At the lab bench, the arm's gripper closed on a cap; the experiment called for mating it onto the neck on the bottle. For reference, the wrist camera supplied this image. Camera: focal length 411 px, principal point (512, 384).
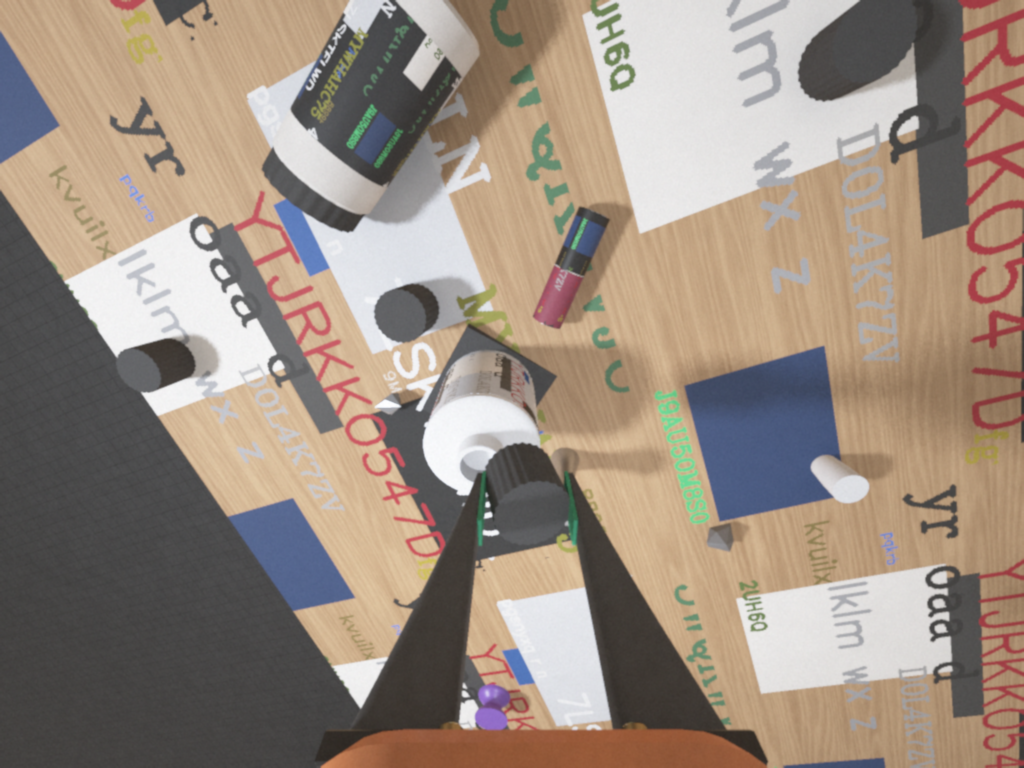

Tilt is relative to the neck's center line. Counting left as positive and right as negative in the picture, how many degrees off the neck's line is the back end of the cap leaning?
-11°

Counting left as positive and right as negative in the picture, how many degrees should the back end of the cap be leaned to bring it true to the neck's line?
11°

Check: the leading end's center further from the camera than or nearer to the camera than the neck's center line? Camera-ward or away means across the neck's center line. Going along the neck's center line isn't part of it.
Nearer

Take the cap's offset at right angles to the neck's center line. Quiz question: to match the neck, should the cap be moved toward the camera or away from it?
Away from it
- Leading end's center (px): (518, 472)
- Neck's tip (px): (479, 467)
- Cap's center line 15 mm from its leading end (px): (525, 493)
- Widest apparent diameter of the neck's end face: 48 px
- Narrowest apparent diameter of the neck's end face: 39 px
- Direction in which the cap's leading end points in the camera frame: [-0.20, -0.40, 0.90]
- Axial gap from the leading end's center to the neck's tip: 11.1 mm
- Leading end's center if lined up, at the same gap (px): (478, 481)
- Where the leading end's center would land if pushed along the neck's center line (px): (517, 458)
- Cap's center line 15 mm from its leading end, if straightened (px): (518, 494)
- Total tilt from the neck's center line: 11 degrees
